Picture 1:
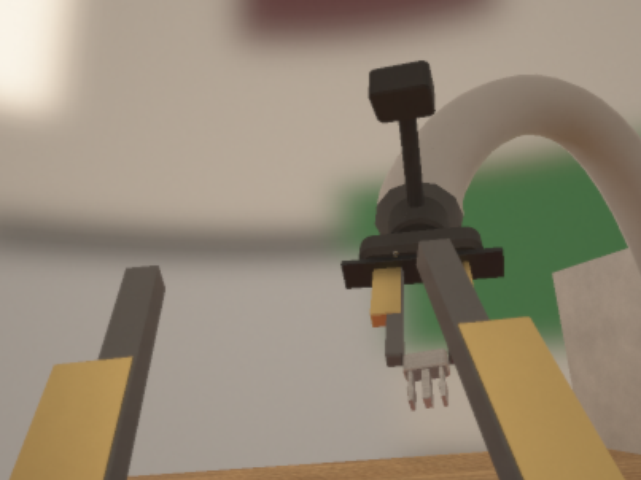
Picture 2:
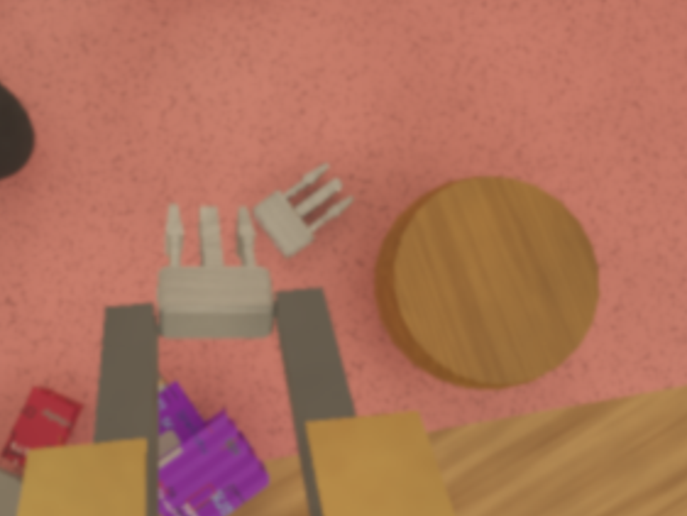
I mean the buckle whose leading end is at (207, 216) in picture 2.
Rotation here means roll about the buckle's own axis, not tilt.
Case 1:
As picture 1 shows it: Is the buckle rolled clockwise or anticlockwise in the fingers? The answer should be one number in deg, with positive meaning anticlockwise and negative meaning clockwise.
8
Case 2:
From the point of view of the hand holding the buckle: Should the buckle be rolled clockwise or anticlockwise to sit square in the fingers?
anticlockwise
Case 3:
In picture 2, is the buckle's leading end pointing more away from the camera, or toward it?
away
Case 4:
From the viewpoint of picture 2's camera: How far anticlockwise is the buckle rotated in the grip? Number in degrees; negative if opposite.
-8
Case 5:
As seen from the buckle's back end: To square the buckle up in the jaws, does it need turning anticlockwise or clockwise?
anticlockwise
